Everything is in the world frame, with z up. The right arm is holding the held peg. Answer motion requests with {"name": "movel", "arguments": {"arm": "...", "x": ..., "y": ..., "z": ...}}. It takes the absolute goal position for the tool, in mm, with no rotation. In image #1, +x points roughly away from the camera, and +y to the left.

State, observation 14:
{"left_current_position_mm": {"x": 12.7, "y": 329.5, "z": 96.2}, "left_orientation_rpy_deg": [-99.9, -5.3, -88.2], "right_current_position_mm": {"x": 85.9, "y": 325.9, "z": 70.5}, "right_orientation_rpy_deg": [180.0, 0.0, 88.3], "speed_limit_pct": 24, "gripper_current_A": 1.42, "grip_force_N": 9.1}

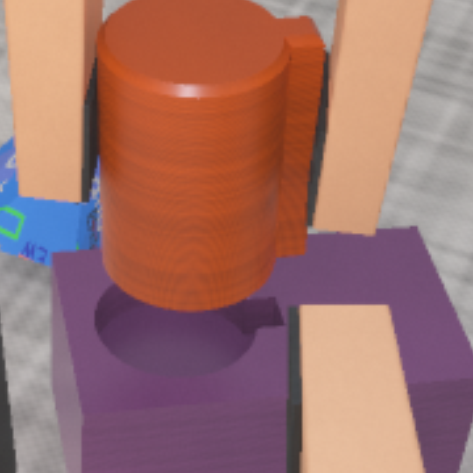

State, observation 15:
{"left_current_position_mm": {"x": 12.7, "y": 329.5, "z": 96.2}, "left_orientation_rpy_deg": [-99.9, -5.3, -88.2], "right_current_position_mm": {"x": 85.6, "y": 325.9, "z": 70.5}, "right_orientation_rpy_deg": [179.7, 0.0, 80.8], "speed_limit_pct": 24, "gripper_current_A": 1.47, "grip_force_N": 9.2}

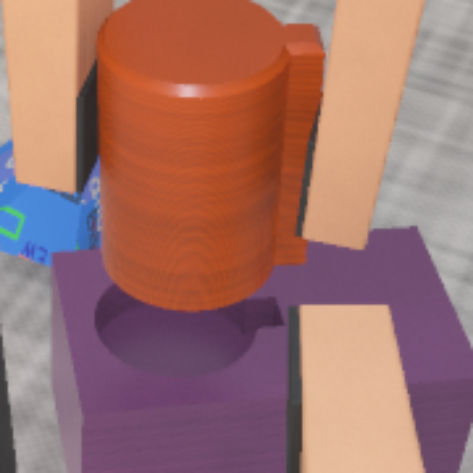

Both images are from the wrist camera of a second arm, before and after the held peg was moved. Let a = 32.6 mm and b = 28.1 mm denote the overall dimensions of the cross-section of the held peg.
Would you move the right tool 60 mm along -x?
{"name": "movel", "arguments": {"arm": "right", "x": 25.6, "y": 325.9, "z": 70.5}}
